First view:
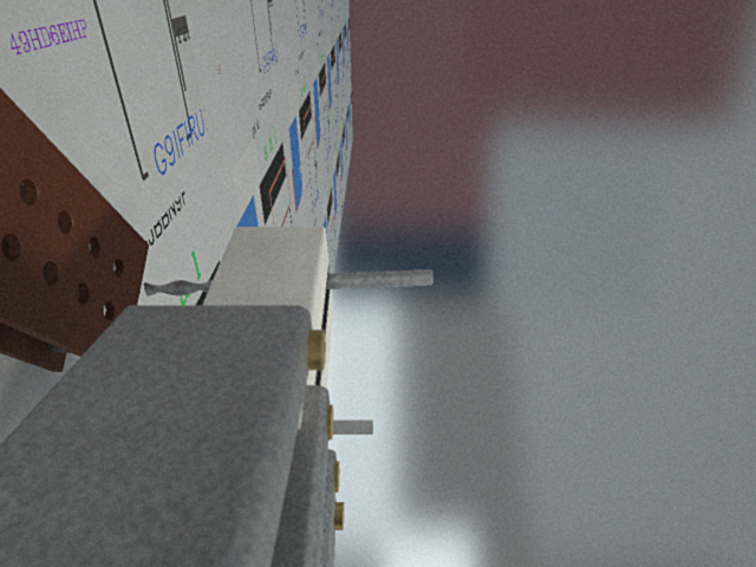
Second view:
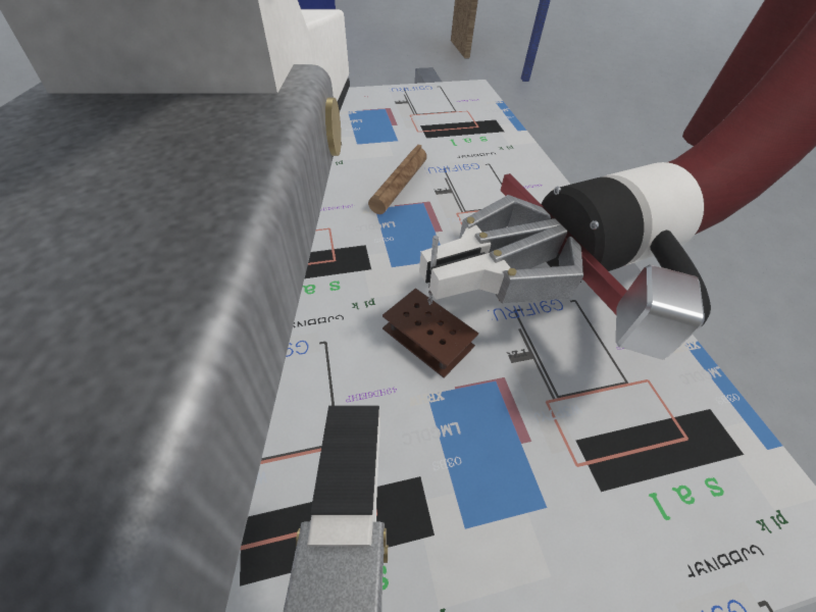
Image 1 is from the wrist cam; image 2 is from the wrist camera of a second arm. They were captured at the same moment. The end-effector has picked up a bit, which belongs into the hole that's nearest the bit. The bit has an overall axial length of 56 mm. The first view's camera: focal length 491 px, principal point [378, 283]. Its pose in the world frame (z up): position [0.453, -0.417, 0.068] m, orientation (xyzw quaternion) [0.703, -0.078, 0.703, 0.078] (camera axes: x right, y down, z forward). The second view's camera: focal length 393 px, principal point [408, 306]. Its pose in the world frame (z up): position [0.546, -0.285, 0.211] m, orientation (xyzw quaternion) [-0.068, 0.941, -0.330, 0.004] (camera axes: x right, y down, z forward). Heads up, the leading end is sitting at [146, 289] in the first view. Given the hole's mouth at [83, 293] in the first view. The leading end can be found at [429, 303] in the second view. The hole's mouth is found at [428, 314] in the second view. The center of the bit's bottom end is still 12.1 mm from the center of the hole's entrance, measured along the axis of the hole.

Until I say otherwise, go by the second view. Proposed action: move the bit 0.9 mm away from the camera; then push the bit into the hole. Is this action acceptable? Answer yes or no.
No. Swing the bit's rear end 2° away from the camera, pivoting on its leading end. Then make that move, and push it straight in.
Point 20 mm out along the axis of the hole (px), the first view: [187, 293]
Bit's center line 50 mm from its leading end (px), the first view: [403, 278]
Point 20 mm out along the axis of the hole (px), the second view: [431, 293]
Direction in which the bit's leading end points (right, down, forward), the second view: [-0.01, 0.60, 0.80]
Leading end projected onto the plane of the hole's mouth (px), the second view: [428, 315]
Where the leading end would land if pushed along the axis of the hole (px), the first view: [83, 289]
